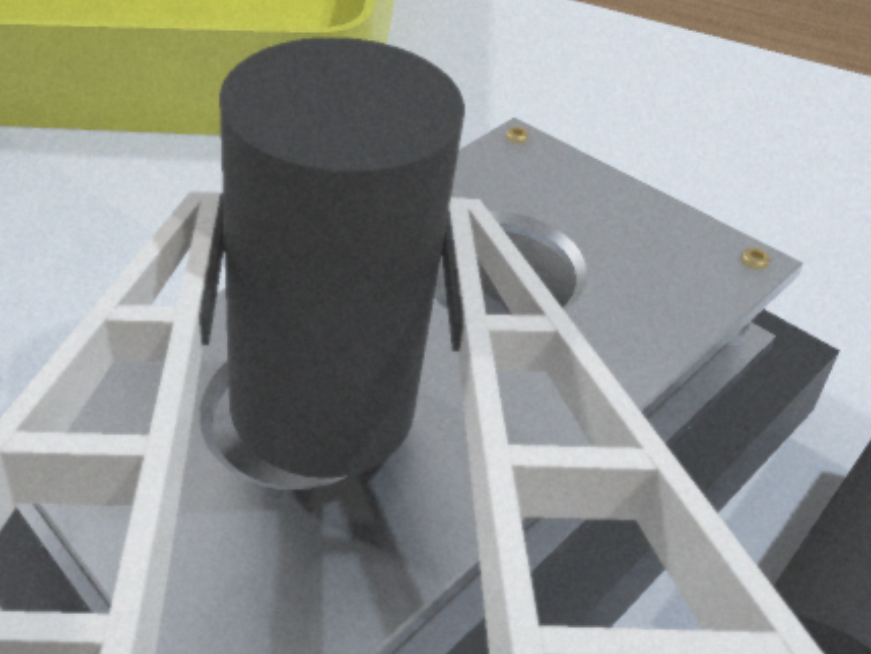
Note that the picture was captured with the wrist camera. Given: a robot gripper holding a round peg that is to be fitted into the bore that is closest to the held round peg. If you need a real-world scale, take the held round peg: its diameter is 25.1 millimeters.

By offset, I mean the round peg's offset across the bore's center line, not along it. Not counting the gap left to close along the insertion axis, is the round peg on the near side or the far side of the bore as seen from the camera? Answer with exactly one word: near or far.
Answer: near

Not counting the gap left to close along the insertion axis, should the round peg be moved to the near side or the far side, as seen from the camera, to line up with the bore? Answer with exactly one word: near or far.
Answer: far

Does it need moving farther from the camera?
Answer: Yes.

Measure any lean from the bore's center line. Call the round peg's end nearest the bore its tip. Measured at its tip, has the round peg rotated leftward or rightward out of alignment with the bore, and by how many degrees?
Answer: Leftward, 5°

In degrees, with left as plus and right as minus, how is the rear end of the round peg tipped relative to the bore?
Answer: -5°

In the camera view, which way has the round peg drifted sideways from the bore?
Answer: To the right
